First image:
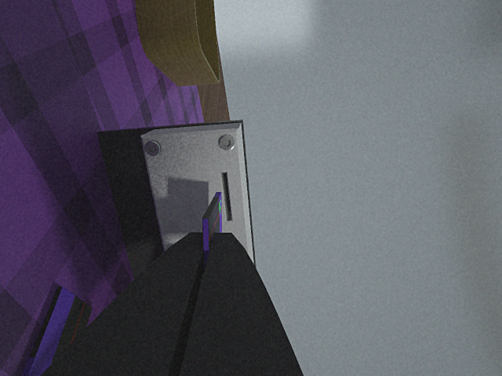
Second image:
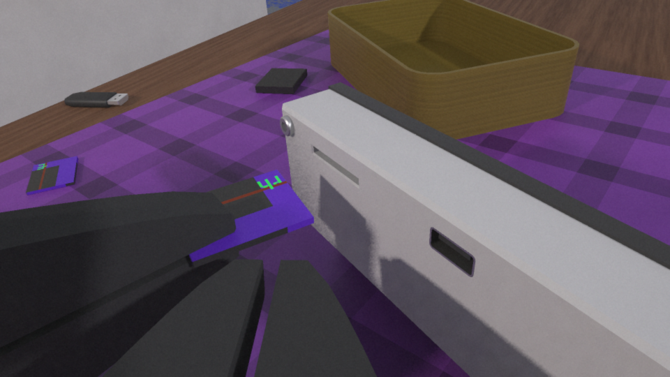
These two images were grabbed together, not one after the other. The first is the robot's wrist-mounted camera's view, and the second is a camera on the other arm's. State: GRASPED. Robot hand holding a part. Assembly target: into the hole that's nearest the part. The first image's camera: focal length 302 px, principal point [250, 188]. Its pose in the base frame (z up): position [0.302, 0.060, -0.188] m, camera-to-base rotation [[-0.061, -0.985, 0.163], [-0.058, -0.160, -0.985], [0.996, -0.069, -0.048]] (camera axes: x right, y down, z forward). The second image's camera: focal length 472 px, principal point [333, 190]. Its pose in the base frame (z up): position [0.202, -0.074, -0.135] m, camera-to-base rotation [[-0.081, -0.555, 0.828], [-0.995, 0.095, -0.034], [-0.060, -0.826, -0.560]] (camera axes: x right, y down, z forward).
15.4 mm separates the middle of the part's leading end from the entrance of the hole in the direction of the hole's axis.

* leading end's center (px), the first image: [219, 219]
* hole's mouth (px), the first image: [226, 197]
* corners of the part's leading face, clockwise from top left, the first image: [216, 191], [221, 191], [222, 245], [217, 244]
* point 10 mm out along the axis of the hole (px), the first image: [224, 206]
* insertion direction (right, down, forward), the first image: [0.02, -0.33, 0.94]
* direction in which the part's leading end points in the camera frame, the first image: [0.03, -0.25, 0.97]
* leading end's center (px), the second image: [294, 194]
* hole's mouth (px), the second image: [333, 165]
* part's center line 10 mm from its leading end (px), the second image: [261, 206]
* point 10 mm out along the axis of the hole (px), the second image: [304, 176]
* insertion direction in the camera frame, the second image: [0.83, -0.35, 0.43]
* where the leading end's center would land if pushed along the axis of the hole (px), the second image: [340, 175]
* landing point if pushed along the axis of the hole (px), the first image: [223, 204]
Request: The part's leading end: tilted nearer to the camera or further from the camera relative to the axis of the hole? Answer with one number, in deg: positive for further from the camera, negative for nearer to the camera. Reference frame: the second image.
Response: -4
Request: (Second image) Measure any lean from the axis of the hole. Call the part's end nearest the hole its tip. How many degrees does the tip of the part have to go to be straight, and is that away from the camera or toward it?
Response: 4°, away from the camera
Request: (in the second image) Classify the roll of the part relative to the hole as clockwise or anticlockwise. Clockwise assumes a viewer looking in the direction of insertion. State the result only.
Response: clockwise
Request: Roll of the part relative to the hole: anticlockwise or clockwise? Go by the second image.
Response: clockwise
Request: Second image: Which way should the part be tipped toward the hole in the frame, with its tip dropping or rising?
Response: rising
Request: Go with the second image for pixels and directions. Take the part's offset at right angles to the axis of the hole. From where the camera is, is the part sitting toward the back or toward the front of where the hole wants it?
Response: front
